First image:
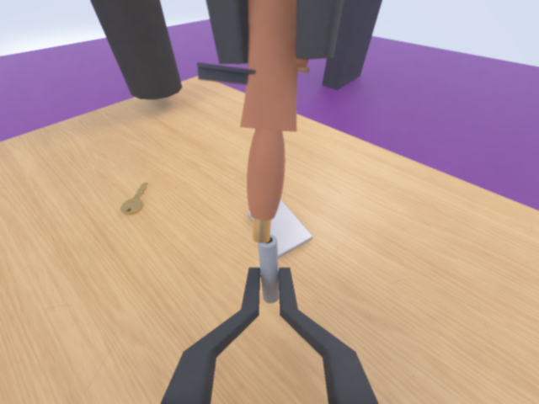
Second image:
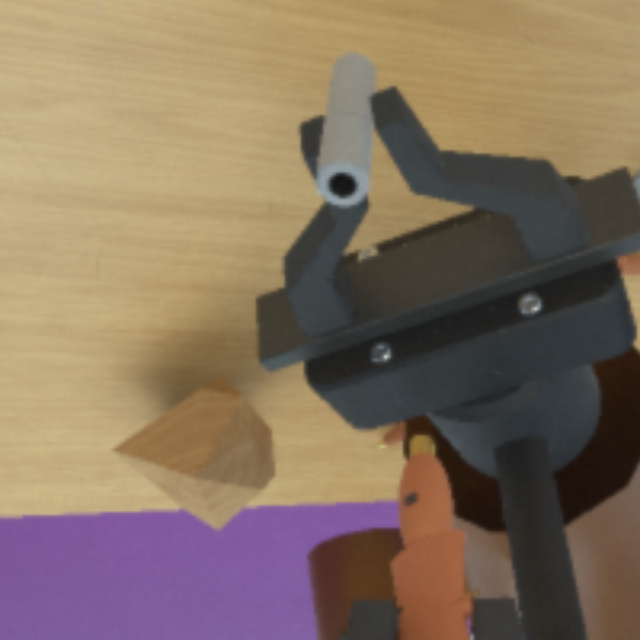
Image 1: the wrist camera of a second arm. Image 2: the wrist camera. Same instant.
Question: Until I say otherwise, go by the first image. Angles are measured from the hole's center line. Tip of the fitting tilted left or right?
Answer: Left
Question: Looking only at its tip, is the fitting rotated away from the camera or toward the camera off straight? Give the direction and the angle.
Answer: Toward the camera, 13°
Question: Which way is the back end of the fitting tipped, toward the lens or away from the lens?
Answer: Away from the lens
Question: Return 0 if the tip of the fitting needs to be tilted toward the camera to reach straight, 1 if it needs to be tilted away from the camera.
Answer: 1
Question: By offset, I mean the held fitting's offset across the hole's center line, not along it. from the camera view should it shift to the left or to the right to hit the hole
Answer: to the right
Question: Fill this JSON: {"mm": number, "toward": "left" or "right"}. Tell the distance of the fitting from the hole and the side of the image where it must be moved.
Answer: {"mm": 1.9, "toward": "right"}
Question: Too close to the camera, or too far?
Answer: Too close.
